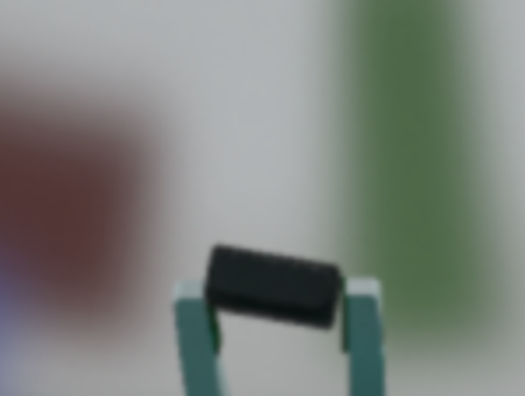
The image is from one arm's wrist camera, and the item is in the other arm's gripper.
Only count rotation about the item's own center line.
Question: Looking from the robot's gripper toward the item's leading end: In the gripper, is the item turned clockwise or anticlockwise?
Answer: anticlockwise

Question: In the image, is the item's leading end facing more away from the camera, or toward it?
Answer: toward
